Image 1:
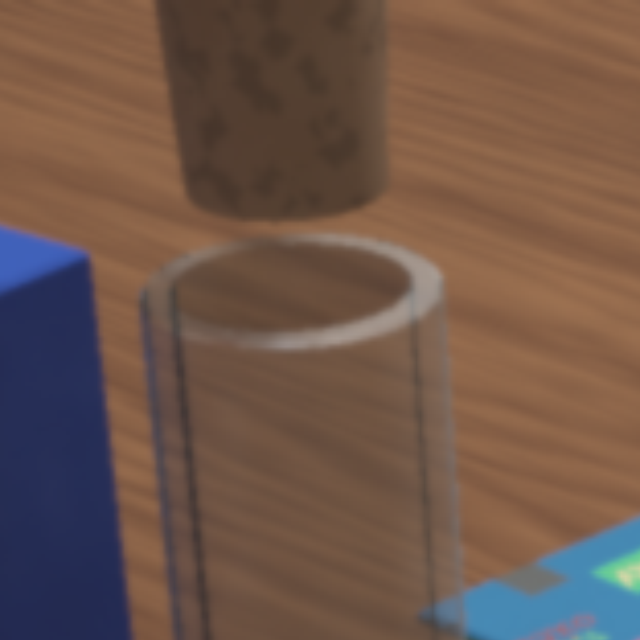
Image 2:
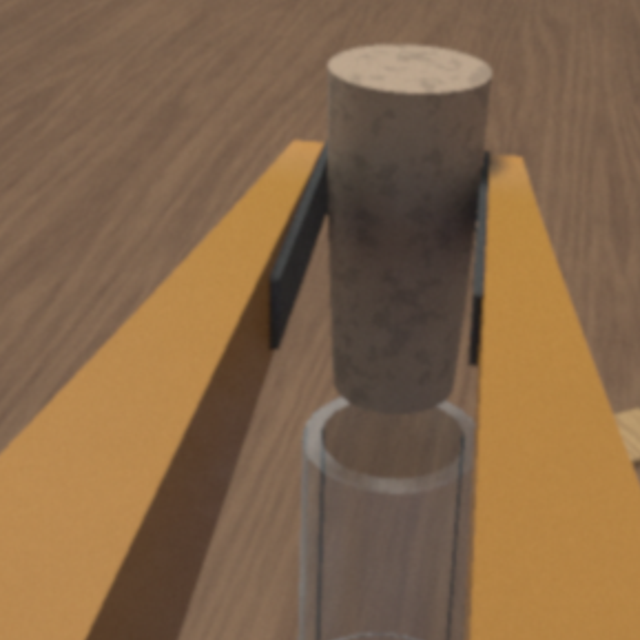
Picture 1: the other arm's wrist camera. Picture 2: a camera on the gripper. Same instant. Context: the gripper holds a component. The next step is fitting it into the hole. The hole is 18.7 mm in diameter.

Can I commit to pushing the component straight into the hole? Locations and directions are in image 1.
Yes. It's lined up and straight, so push it straight in.
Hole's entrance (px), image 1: [291, 286]
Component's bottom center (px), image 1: [287, 186]
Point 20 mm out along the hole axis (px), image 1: [270, 34]
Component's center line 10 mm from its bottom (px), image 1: [276, 59]
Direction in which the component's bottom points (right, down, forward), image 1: [-0.01, 0.85, 0.52]
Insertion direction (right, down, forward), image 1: [-0.01, 0.85, 0.52]
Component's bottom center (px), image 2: [393, 380]
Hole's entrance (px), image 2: [393, 435]
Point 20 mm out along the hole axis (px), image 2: [400, 298]
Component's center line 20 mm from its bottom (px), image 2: [401, 238]
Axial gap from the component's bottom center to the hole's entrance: 8.1 mm
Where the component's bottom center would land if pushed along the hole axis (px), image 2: [390, 434]
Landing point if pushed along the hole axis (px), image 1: [295, 285]
